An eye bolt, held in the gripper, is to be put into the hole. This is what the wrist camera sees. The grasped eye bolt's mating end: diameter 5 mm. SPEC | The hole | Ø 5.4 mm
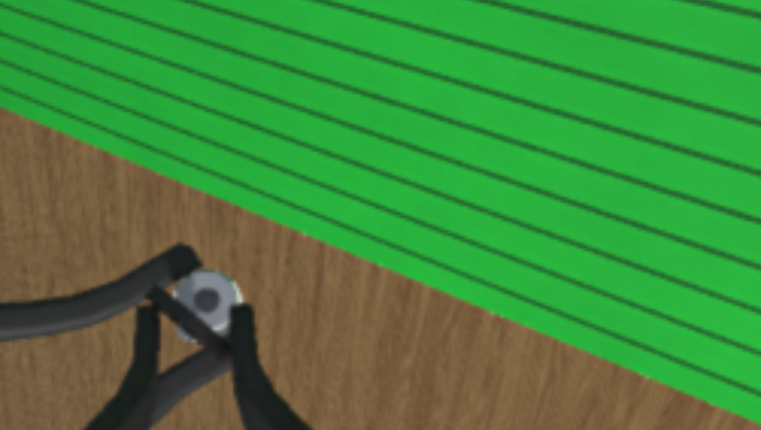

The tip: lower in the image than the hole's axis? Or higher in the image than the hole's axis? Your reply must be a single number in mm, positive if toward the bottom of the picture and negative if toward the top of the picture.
6.1
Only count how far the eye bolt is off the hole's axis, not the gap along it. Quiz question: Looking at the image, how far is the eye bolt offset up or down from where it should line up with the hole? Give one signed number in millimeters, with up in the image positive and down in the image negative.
-6.1 mm
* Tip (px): [189, 329]
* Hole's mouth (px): [206, 300]
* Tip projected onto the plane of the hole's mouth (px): [189, 329]
